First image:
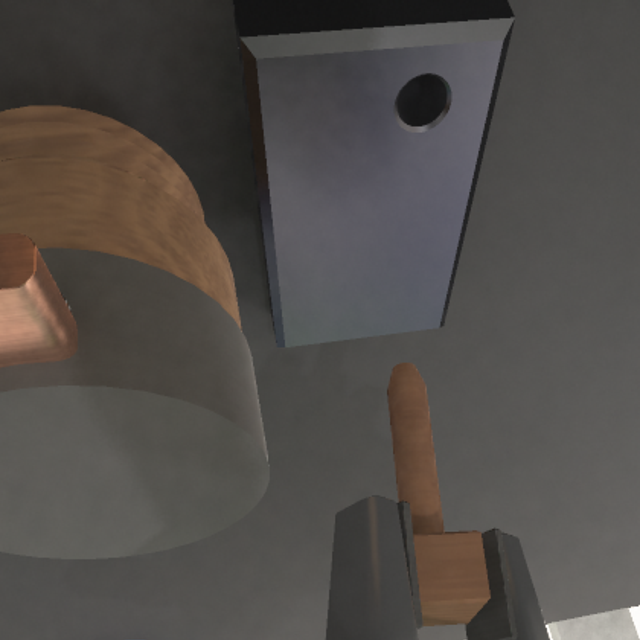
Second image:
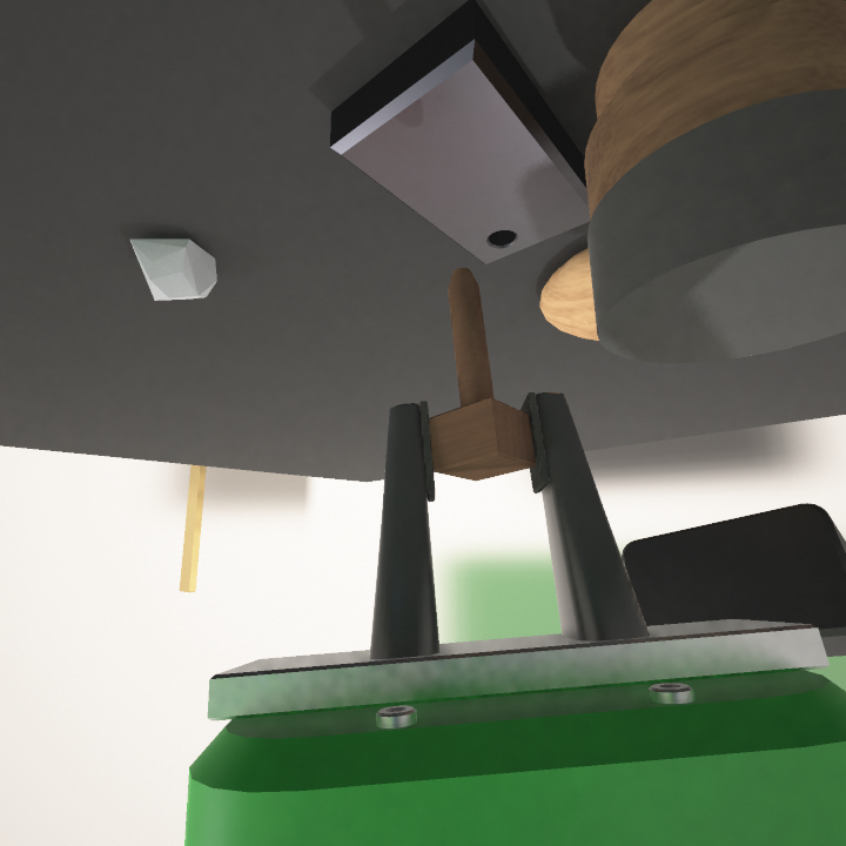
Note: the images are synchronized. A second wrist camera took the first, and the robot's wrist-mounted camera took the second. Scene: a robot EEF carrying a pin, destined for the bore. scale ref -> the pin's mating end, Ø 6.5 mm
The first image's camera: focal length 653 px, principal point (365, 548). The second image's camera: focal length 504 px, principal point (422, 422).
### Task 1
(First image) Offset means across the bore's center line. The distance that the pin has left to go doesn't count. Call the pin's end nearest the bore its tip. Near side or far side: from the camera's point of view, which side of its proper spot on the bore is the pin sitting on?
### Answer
Far side

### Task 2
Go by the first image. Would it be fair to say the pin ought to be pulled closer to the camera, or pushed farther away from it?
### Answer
pulled

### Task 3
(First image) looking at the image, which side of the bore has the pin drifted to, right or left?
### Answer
left

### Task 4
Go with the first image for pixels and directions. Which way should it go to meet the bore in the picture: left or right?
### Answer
Right

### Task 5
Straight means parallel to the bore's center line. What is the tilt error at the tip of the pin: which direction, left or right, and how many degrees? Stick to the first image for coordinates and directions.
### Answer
Right, 6.9°

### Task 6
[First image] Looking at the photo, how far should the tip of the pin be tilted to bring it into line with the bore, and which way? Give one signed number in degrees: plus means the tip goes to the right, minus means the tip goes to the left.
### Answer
-6.9°

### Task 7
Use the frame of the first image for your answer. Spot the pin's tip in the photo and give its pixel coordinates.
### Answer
(404, 369)

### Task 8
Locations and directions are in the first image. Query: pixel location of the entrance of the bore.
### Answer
(422, 104)

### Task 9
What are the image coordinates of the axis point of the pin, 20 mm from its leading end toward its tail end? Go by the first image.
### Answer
(416, 477)

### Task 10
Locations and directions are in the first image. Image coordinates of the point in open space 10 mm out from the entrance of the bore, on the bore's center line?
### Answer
(439, 153)

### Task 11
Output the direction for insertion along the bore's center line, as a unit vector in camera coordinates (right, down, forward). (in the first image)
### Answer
[-0.19, -0.91, 0.35]

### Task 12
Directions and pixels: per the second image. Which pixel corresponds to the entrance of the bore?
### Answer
(502, 239)

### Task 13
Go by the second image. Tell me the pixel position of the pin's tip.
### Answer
(461, 273)

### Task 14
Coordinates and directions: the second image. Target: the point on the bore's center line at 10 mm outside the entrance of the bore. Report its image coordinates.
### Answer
(504, 273)

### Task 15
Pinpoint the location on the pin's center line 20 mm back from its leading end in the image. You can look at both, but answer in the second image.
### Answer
(472, 359)

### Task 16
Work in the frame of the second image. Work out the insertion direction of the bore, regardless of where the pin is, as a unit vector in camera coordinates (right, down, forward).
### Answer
[-0.02, -0.97, 0.23]

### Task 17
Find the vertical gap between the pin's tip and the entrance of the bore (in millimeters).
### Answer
24.1

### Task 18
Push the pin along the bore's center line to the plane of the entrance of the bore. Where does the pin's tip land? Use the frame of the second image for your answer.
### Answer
(457, 174)

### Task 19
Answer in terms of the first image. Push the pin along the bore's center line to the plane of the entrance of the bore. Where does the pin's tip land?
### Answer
(375, 260)

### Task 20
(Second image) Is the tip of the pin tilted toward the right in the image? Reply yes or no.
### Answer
no

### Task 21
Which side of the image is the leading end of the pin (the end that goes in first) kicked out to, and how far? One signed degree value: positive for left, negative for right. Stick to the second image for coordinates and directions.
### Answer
4.5°
